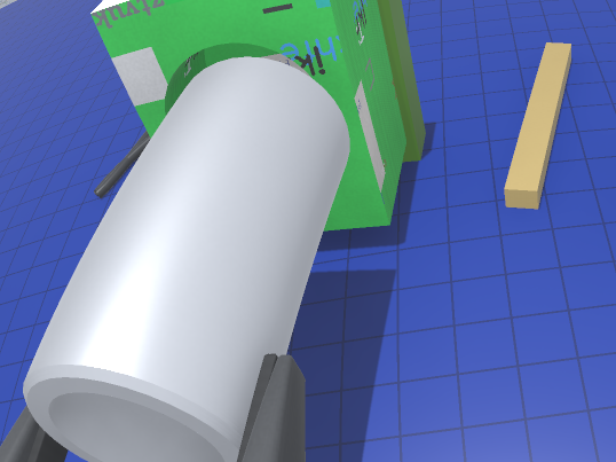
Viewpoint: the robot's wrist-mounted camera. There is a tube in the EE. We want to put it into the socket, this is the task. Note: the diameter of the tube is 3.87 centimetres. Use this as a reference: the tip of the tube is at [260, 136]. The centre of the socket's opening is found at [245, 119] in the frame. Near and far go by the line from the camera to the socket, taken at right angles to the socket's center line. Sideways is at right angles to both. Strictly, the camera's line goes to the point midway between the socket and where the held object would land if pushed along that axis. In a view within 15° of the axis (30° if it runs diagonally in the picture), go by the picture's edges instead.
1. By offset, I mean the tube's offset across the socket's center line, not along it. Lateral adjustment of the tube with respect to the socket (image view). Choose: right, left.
Left

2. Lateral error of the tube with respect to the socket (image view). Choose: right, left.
Right

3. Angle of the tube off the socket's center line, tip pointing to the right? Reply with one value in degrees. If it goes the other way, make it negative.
2.4

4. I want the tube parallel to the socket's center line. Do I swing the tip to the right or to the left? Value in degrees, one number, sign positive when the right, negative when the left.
-2.4
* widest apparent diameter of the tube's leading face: 178 px
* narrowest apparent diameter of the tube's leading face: 139 px
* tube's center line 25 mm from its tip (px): [219, 221]
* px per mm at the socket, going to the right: 4.4
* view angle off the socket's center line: 40.9°
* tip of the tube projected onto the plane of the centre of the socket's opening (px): [270, 115]
